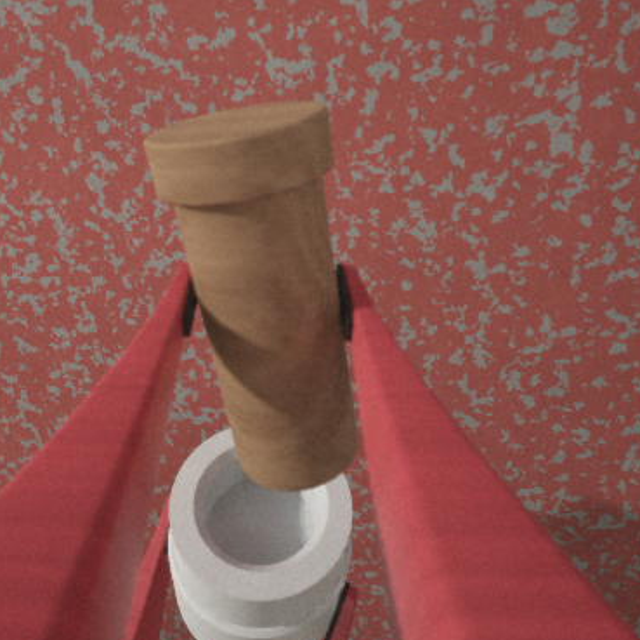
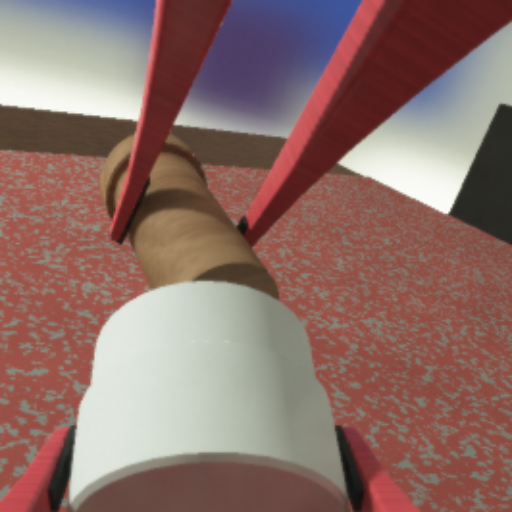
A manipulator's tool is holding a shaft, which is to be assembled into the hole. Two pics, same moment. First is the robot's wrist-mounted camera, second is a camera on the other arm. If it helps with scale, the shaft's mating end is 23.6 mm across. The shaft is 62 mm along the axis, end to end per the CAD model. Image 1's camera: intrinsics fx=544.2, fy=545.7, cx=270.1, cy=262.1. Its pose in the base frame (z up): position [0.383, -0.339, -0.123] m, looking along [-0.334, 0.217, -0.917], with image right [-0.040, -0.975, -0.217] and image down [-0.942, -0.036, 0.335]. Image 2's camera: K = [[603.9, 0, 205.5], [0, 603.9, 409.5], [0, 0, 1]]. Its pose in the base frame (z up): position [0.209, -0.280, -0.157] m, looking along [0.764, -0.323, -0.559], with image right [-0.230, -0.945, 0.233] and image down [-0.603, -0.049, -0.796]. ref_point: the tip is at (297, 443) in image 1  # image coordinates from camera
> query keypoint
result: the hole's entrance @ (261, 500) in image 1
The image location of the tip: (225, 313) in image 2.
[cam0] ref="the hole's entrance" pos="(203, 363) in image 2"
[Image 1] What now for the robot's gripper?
Tilt the shaft's back end 12° to the right and 14° nearer to the camera, pivoting on its tip. Shift the shaft 6.7 mm to the left and 2.4 mm nearer to the camera. Then guide it straight in.
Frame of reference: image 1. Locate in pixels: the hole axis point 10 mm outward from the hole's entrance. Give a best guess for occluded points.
(261, 474)
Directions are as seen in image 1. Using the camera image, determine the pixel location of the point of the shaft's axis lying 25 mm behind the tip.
(276, 333)
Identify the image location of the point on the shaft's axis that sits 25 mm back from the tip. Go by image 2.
(190, 252)
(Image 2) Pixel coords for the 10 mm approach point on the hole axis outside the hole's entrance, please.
(201, 323)
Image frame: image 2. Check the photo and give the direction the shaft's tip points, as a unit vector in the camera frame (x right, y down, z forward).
[0.31, 0.68, -0.66]
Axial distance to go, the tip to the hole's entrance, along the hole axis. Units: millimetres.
17.7 mm
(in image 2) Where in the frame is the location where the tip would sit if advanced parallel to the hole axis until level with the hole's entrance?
(230, 380)
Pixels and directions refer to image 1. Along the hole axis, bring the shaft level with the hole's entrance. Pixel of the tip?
(293, 491)
